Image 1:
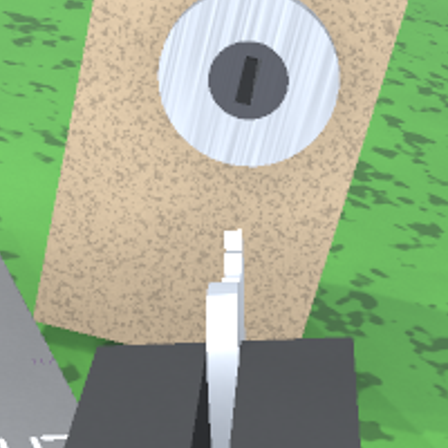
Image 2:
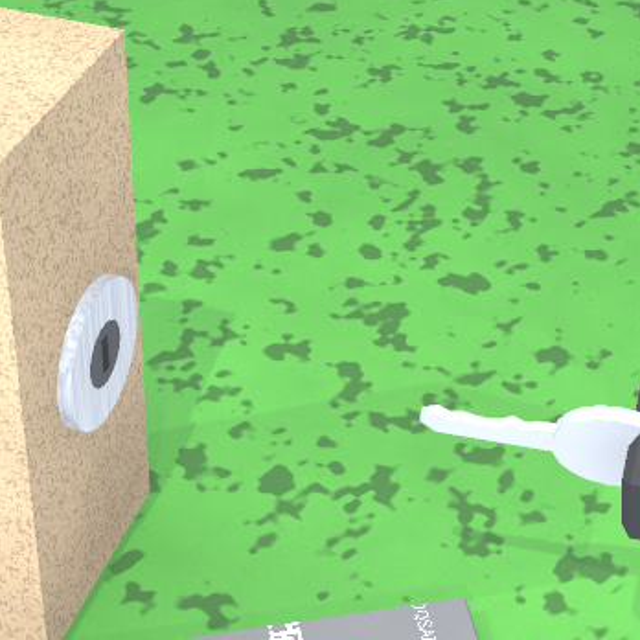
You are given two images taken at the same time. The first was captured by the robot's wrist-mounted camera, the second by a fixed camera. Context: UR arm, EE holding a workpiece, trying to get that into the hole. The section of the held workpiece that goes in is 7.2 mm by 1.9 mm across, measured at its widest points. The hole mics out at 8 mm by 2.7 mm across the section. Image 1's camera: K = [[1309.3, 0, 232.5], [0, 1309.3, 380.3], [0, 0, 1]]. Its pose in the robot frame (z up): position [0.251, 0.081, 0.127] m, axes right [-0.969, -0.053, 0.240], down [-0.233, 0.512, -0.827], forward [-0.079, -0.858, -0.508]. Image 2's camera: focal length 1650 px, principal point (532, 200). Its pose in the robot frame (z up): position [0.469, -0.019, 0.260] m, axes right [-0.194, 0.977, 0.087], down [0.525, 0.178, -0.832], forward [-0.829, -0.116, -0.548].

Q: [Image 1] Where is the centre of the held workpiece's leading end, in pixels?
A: (234, 241)

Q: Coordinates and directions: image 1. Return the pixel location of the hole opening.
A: (248, 80)

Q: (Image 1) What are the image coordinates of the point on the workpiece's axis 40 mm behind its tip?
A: (229, 417)

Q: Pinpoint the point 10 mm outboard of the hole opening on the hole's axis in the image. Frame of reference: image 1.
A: (244, 100)

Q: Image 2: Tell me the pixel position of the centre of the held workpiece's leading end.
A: (421, 414)

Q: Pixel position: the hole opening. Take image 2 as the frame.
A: (105, 354)

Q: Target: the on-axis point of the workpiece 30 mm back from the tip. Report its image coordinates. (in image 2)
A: (582, 441)

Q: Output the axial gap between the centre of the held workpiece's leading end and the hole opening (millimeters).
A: 60.9 mm

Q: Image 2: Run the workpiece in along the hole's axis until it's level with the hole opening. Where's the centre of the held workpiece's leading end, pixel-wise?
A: (109, 349)

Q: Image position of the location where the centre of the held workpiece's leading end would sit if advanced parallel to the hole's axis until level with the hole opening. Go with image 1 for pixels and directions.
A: (258, 86)

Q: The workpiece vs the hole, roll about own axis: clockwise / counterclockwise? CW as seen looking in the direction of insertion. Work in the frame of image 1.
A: Counterclockwise

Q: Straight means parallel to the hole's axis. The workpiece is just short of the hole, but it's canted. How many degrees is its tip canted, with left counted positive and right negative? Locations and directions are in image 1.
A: +3.0°

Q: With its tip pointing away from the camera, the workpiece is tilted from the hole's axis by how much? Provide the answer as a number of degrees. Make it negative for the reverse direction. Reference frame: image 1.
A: -0.2
